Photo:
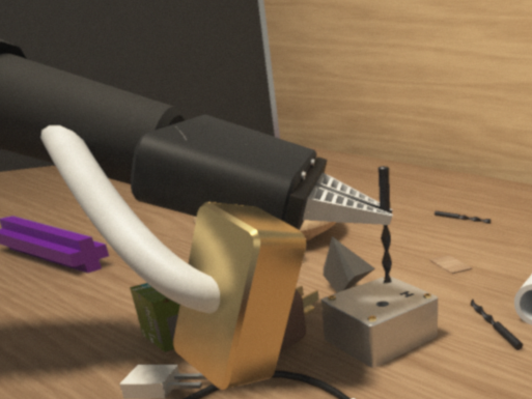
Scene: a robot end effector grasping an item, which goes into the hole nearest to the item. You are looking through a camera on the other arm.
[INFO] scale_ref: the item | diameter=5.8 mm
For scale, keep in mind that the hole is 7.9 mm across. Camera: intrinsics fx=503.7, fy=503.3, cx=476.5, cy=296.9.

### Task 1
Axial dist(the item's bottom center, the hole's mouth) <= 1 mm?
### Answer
no
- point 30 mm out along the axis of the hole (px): (380, 256)
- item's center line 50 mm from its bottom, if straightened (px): (384, 197)
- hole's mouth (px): (382, 303)
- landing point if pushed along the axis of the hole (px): (388, 302)
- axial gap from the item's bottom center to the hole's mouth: 13.1 mm
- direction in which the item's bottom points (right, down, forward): [-0.04, 0.91, 0.41]
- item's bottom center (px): (387, 282)

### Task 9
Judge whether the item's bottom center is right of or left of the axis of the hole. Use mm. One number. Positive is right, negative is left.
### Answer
3.3

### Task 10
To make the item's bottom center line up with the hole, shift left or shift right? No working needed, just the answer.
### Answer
left
